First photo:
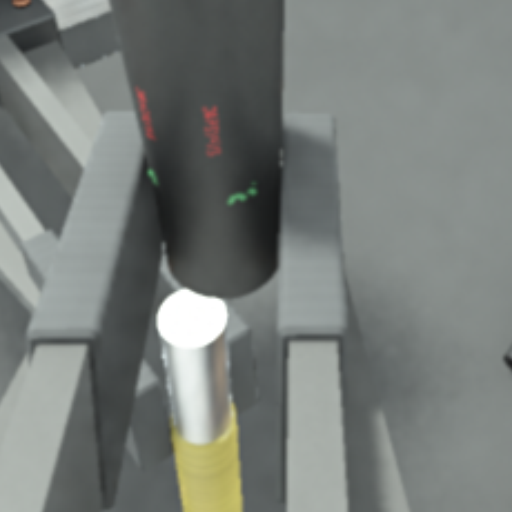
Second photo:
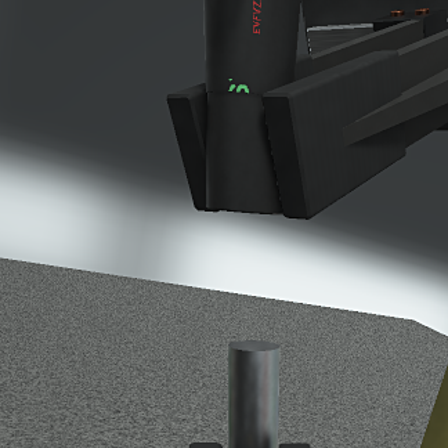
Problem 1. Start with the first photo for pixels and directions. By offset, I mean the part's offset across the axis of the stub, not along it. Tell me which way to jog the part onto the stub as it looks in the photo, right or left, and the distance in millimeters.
Left, 5.2 millimeters

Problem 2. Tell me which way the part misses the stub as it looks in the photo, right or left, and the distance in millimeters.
Right, 5.2 millimeters

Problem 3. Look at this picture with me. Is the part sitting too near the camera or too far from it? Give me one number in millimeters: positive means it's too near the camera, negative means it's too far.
+6.0 mm

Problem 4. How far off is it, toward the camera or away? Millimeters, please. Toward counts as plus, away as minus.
+6.0 mm
